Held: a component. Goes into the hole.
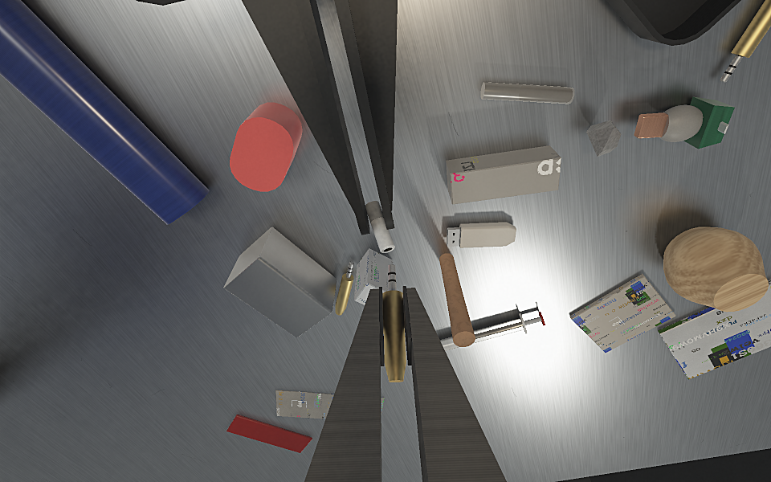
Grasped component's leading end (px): (391, 265)
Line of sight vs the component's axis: 65.4°
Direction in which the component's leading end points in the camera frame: [-0.03, -0.88, 0.47]
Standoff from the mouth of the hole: 6.3 mm
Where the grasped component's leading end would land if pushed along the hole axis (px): (387, 252)
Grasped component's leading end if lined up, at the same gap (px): (392, 262)
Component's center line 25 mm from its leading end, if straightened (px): (409, 316)
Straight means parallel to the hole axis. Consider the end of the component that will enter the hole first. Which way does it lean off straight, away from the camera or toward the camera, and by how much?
Away from the camera, 8.5°
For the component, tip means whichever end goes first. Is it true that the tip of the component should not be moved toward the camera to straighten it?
No
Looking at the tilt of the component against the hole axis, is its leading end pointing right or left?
Right
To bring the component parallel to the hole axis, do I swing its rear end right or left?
Right
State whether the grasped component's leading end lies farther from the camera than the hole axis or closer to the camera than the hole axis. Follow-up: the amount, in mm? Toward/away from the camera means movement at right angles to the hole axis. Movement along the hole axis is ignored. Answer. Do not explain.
3.6 mm farther
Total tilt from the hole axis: 17.8°
